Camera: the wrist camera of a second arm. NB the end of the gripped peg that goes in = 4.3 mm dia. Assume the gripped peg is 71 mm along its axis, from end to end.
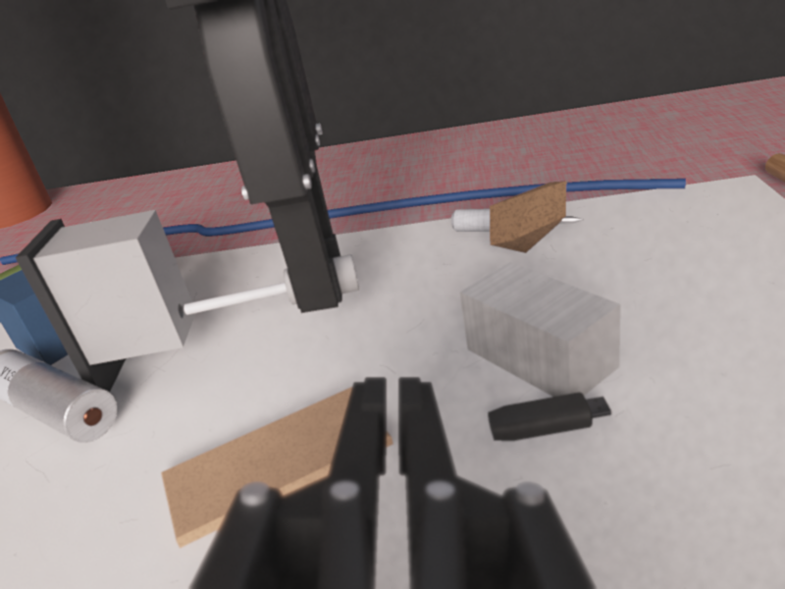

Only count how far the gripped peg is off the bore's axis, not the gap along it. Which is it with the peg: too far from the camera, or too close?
Too close to the camera, 3 mm.
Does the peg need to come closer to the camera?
No.
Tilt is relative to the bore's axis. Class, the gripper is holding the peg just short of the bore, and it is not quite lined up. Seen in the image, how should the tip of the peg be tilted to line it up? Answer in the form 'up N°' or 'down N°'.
up 2°
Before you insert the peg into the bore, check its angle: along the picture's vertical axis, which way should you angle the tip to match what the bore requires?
Up
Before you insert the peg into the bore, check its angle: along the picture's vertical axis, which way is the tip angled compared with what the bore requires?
Down
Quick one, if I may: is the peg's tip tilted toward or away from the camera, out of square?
Toward
